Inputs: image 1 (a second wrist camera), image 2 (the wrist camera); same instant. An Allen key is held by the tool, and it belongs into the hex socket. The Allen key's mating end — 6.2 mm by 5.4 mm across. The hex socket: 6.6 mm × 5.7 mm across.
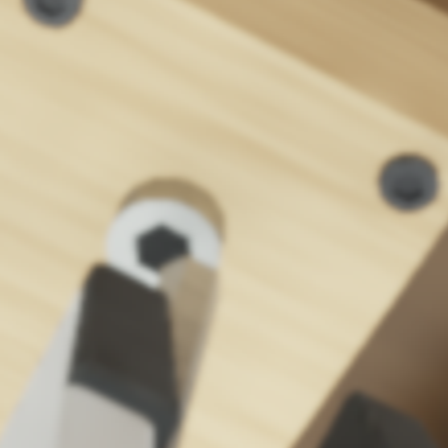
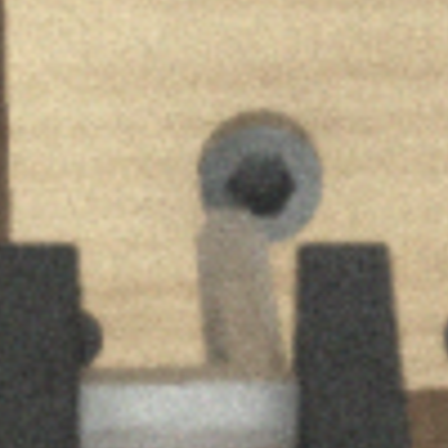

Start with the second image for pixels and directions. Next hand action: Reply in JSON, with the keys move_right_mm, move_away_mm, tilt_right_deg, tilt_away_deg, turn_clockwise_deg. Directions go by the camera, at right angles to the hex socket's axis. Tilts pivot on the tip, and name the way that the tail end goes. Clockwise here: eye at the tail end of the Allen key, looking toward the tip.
{"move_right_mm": 3.2, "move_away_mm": -2.2, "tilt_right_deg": -1, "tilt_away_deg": -2, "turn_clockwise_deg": 0}
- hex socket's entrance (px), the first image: [163, 251]
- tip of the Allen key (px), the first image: [191, 281]
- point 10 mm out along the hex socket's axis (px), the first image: [146, 305]
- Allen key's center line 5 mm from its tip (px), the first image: [183, 308]
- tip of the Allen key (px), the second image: [229, 235]
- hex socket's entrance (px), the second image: [261, 186]
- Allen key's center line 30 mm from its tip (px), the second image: [247, 380]
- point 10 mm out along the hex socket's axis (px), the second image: [265, 222]
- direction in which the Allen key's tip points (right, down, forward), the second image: [-0.03, -0.32, 0.95]
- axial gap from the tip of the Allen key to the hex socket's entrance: 6.6 mm
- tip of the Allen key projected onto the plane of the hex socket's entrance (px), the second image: [228, 211]
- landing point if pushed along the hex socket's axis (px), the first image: [201, 246]
